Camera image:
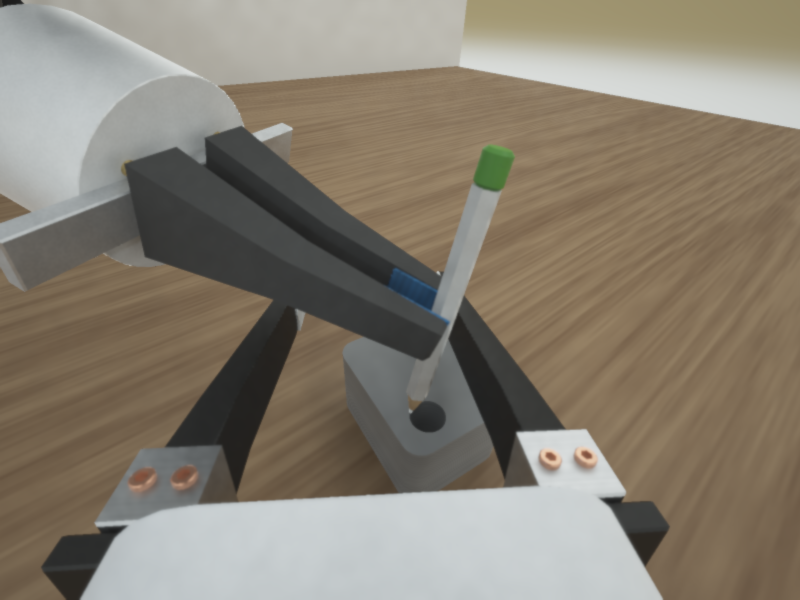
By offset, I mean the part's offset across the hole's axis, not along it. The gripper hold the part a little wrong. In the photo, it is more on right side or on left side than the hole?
Left side

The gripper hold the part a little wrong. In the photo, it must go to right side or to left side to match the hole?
Right side

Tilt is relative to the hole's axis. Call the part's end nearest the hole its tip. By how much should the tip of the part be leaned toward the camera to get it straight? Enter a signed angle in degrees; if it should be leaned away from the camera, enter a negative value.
-7°

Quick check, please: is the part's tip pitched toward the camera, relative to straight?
Yes

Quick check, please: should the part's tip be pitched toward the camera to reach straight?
No

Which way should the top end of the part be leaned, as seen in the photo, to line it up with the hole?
Left

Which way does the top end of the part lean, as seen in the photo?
Right

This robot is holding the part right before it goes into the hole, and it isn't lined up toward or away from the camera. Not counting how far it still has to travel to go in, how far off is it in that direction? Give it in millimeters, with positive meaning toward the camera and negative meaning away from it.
+1 mm
